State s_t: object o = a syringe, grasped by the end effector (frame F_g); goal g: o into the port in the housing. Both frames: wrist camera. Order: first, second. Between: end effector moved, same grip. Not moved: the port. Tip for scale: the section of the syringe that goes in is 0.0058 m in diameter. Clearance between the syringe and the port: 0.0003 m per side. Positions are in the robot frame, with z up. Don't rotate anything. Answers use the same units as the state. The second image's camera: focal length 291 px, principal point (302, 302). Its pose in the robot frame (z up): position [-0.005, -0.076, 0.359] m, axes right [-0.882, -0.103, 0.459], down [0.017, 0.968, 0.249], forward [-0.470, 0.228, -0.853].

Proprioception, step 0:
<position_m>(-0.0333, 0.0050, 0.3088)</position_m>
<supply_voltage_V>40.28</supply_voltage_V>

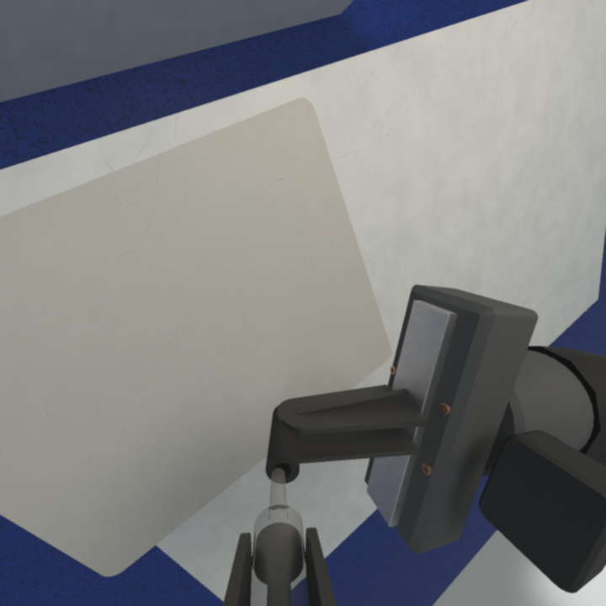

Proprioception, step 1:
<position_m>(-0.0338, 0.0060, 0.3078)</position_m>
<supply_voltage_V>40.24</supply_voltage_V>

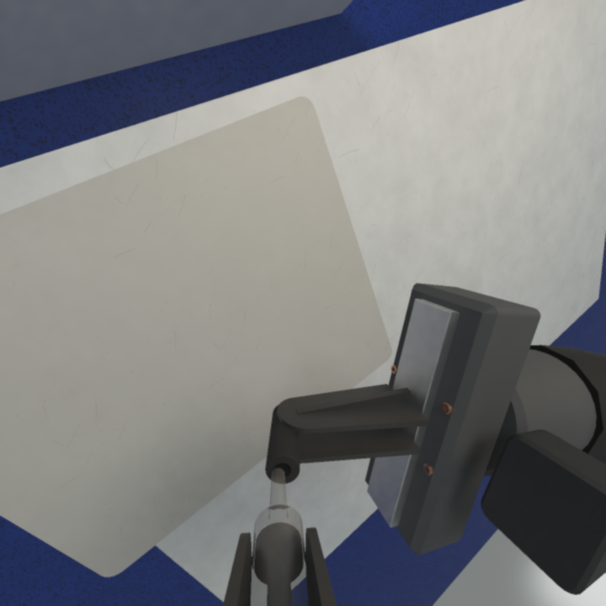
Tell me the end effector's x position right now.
-0.0338
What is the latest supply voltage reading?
40.24 V
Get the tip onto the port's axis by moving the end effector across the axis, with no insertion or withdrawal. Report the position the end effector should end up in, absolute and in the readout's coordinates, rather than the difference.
(-0.0352, 0.0048, 0.3085)
